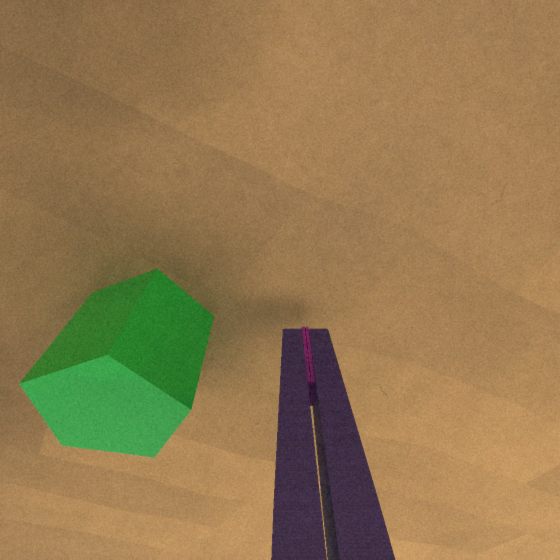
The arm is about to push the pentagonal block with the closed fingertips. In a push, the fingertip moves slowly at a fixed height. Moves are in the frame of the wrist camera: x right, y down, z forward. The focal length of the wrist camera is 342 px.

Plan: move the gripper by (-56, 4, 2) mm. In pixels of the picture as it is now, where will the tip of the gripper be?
(151, 348)

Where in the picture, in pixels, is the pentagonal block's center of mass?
(134, 359)

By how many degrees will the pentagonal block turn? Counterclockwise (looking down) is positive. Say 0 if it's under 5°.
0
